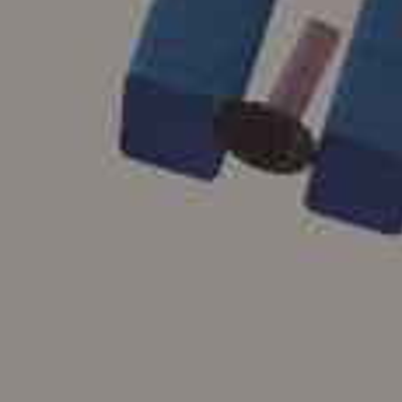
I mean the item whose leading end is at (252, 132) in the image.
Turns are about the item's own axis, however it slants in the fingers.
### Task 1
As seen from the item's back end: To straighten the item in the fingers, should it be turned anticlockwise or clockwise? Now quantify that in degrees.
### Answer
10° clockwise
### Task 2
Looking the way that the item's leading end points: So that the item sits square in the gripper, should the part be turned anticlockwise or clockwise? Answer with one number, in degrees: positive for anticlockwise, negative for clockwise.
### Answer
-10
